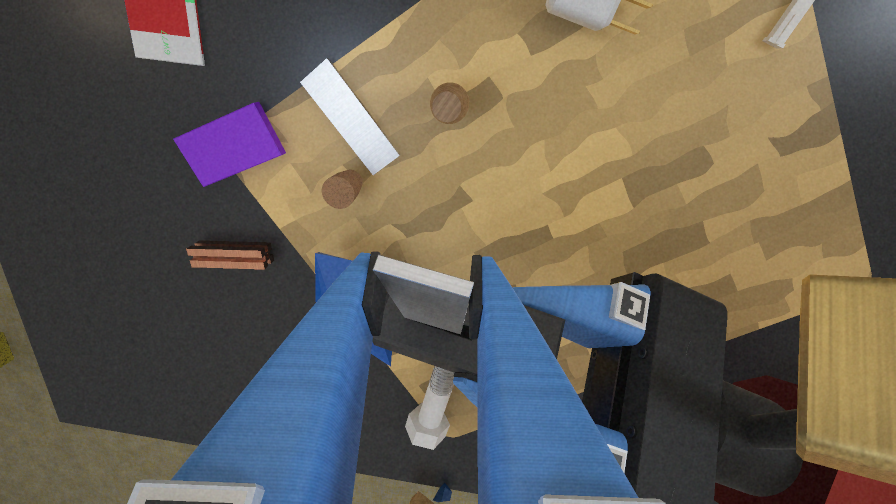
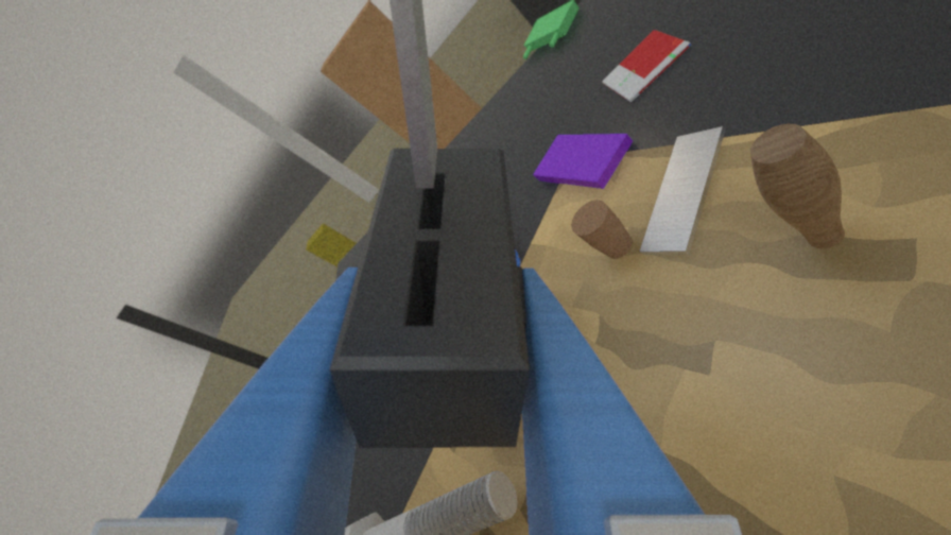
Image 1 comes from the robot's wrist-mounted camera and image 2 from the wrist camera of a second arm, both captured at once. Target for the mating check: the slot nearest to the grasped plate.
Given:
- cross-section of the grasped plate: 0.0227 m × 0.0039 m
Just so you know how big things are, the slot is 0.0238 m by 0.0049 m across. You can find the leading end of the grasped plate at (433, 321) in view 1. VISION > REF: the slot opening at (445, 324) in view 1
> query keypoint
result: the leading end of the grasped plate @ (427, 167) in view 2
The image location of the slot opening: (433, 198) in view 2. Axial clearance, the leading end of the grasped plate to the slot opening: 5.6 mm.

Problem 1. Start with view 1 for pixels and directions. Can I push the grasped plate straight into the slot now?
No. Swing the grasped plate's tail end 6° right, pivoting on its tip. Shift the grasped plate 5 mm right. Then push it straight in.
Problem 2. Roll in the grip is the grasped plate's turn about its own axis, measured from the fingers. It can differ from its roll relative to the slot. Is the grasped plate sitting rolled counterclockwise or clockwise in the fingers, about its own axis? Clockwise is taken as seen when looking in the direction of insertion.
clockwise
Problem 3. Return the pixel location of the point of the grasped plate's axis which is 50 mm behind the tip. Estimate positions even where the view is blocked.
(427, 294)
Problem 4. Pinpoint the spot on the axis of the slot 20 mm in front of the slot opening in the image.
(450, 315)
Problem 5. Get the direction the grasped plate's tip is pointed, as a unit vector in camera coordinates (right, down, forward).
[0.00, 0.31, 0.95]
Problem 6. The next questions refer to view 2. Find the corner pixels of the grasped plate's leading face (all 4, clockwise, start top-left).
(422, 149), (437, 148), (433, 188), (416, 189)
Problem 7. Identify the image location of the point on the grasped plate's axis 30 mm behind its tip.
(410, 27)
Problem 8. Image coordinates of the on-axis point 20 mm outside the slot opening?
(427, 118)
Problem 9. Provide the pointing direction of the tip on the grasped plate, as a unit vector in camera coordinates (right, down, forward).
[0.05, 0.79, 0.61]
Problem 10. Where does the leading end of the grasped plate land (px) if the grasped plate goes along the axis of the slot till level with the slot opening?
(429, 187)
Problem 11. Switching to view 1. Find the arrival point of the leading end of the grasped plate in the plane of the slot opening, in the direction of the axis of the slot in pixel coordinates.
(432, 323)
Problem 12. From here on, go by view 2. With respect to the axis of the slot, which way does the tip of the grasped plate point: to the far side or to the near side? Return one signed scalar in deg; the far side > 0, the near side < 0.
-6
